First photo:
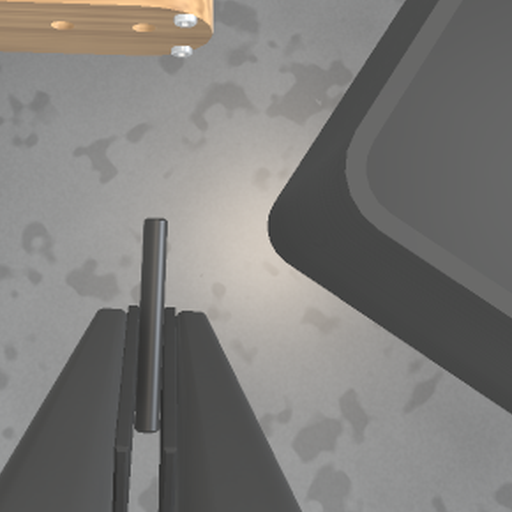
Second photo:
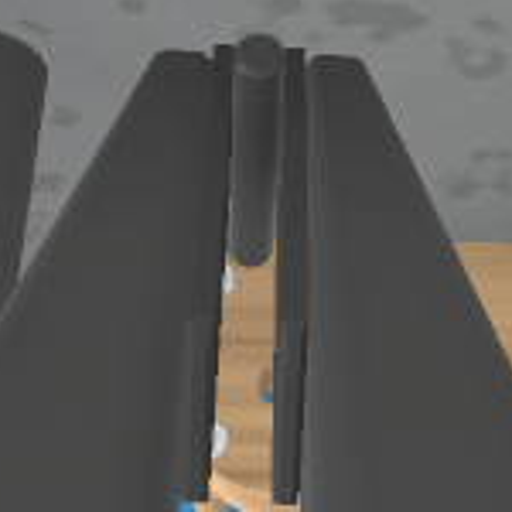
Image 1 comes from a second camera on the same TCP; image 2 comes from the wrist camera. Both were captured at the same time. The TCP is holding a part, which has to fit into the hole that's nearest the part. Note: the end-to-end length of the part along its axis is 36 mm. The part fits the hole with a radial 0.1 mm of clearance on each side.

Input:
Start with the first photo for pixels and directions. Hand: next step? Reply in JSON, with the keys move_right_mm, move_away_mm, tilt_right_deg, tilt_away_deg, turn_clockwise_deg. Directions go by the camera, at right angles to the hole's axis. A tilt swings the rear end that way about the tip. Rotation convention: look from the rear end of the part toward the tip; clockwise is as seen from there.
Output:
{"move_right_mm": -3.0, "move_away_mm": 0.7, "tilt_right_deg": 1, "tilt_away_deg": 0, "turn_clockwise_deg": 0}
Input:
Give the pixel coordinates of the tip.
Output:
(155, 218)
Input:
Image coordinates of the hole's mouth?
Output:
(144, 28)
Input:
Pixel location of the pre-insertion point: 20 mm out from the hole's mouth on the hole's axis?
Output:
(141, 132)
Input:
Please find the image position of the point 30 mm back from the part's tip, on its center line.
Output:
(148, 394)
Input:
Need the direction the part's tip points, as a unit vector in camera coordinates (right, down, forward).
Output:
[0.03, -0.98, 0.22]
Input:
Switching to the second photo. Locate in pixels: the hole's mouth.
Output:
(277, 384)
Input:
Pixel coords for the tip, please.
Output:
(251, 248)
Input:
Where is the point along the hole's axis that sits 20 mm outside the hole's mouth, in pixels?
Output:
(279, 310)
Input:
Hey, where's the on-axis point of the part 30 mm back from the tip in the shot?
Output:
(257, 90)
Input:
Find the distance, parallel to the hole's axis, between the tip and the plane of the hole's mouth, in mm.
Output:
35.9 mm
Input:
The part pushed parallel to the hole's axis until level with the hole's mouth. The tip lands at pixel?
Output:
(250, 390)
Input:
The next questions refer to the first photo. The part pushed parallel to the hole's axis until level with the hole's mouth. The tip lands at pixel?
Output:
(160, 27)
